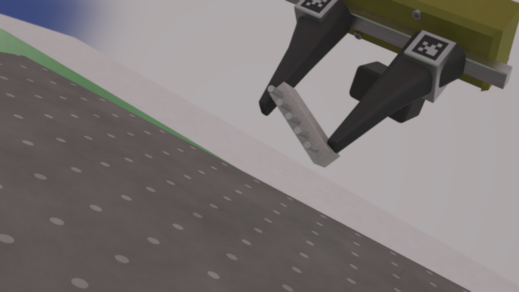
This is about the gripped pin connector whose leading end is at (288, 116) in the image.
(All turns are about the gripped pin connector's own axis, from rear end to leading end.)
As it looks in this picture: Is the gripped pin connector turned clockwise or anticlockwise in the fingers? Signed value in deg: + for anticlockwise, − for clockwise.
-26

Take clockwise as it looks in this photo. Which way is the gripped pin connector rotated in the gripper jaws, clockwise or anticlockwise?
clockwise

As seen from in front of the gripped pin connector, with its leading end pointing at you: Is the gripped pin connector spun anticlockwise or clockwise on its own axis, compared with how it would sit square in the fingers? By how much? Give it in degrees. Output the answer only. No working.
26° clockwise

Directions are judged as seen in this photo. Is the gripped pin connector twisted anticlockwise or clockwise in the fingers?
clockwise
